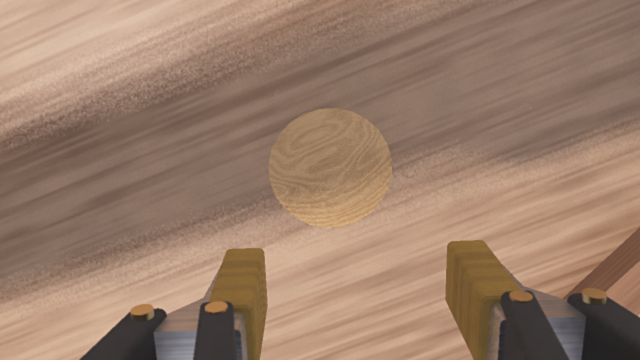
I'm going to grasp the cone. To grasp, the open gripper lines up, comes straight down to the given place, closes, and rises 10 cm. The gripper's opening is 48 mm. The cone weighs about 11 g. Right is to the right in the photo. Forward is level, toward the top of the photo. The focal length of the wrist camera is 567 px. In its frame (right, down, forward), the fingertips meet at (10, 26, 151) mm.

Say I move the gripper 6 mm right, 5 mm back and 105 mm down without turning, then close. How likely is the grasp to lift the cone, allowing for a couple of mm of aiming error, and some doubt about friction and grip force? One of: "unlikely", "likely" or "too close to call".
unlikely

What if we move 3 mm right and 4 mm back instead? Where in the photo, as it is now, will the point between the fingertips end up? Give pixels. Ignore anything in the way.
(365, 286)

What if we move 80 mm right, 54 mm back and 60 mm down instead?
(541, 329)

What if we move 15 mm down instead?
(352, 252)

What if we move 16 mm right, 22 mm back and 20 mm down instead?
(402, 310)
